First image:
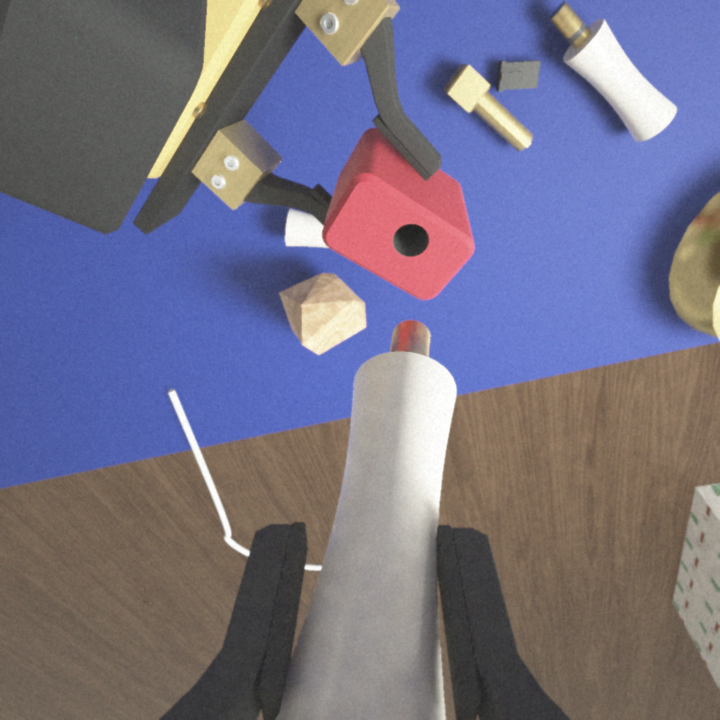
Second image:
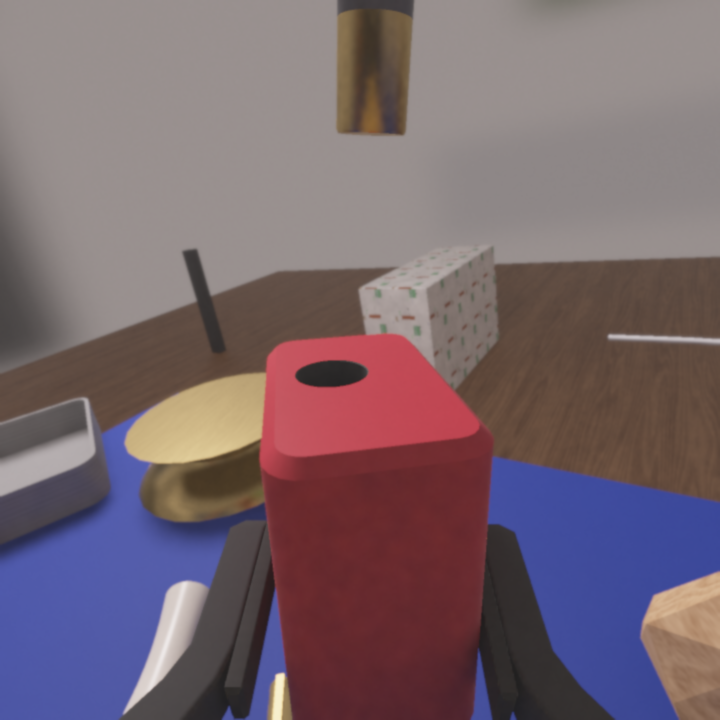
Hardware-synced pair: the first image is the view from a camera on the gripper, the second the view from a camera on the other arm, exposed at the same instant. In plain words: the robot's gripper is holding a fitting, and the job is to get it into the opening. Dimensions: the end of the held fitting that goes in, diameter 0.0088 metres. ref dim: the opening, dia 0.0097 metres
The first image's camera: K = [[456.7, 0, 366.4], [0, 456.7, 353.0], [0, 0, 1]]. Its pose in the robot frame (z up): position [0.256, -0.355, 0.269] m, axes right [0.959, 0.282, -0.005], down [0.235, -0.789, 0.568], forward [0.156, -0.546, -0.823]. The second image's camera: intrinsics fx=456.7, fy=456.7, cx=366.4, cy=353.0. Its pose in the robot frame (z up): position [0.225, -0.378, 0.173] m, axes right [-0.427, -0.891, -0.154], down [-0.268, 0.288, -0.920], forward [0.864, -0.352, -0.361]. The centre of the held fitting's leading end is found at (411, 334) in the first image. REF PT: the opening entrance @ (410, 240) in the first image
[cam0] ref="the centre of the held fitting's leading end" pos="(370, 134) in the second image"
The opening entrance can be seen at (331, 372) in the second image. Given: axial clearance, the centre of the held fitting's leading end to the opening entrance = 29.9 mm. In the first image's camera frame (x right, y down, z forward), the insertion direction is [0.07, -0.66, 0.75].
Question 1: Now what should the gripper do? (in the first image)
Swing the fitting's tail end 5° right, pivoting on its leading end. Move the fitting 8.7 mm closer to the camera. Then slide it straight in.
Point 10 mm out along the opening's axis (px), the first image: (411, 259)
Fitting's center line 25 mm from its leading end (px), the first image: (400, 414)
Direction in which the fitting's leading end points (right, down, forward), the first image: [0.16, -0.65, 0.74]
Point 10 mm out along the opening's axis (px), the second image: (327, 300)
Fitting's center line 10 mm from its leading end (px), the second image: (374, 40)
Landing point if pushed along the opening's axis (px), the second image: (376, 355)
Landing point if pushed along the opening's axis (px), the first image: (410, 268)
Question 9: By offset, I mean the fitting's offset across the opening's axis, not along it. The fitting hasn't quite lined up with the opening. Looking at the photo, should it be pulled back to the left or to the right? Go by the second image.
It should be pulled back to the left.
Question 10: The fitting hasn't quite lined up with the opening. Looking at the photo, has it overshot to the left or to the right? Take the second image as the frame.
It has overshot to the right.
